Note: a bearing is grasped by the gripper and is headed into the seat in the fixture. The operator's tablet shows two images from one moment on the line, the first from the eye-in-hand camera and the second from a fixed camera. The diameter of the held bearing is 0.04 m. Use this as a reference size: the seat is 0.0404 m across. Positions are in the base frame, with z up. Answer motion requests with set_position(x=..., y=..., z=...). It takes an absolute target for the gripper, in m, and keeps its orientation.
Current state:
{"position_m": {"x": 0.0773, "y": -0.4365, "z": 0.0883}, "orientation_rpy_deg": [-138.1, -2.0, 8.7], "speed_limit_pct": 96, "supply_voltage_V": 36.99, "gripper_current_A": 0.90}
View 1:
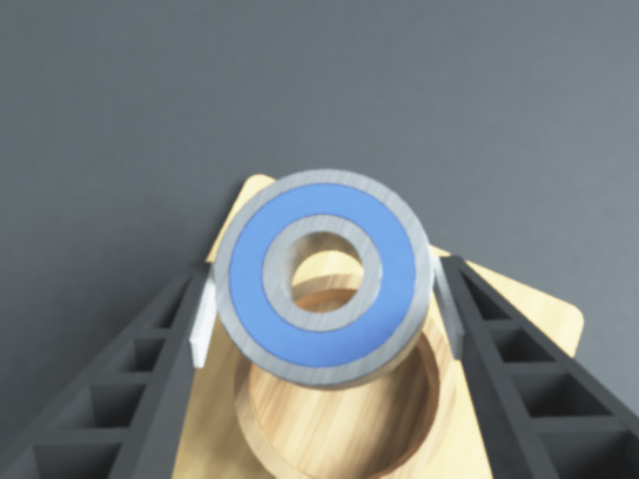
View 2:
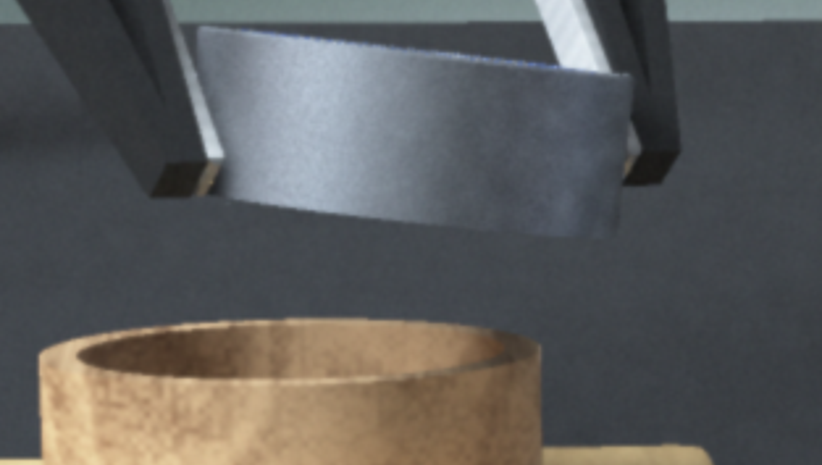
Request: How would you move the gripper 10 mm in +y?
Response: set_position(x=0.0773, y=-0.4265, z=0.0883)
